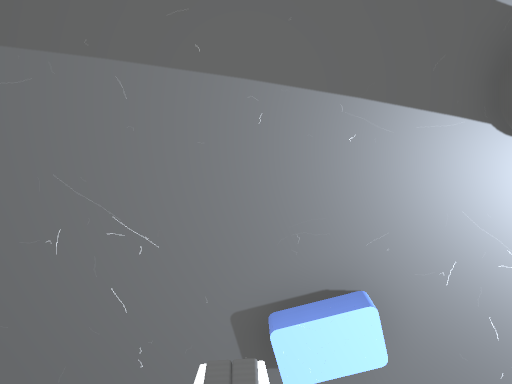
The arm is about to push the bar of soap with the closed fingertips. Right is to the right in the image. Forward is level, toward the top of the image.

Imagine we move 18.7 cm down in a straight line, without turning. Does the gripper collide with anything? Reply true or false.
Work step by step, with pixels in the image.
Path of the gripper's tip: (232, 373) to (240, 219)
Height above the table: 17.5 cm to -1.3 cm
After 17.5 cm, a finger hits the table at (251, 229).
Answer: true
